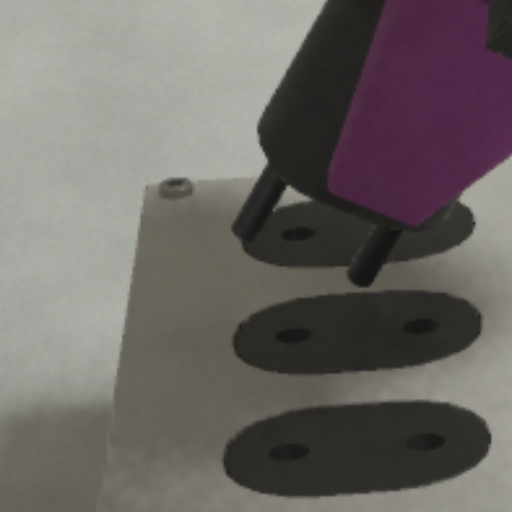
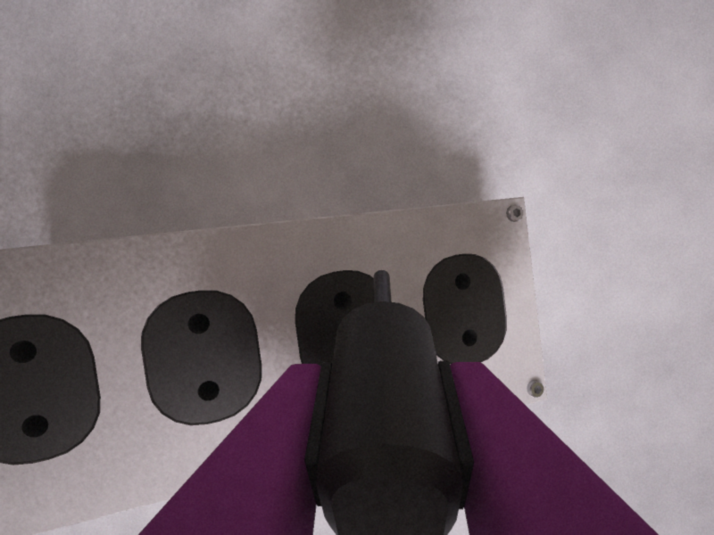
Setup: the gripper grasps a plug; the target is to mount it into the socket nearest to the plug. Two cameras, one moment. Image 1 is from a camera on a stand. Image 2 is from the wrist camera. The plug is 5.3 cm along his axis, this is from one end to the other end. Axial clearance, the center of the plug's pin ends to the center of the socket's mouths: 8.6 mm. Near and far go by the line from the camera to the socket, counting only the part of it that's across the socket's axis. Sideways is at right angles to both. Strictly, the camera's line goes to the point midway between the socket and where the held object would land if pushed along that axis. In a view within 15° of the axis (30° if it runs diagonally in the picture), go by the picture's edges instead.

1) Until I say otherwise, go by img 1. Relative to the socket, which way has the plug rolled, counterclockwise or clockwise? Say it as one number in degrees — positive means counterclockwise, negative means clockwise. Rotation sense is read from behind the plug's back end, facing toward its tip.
-1
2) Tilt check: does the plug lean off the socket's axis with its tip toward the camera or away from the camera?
Away
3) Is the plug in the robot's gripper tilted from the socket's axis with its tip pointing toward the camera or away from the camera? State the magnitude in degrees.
Away, 22°
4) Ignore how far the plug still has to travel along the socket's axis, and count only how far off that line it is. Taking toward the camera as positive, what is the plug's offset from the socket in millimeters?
-10.2 mm
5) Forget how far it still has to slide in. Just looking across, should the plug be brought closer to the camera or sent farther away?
closer
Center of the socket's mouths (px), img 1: (357, 331)
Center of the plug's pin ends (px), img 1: (300, 256)
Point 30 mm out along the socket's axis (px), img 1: (341, 142)
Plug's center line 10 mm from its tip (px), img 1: (328, 210)
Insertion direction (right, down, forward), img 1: [0.06, 0.93, 0.37]
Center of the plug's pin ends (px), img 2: (382, 303)
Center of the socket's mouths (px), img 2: (346, 331)
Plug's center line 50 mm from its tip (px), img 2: (388, 498)
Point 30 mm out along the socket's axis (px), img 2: (373, 357)
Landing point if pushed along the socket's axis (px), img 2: (374, 300)
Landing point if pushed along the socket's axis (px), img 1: (305, 309)
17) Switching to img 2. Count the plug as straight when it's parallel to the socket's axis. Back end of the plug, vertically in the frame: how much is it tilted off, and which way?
34°, down
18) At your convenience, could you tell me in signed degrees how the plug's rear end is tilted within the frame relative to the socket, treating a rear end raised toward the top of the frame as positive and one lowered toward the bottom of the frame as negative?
-34°
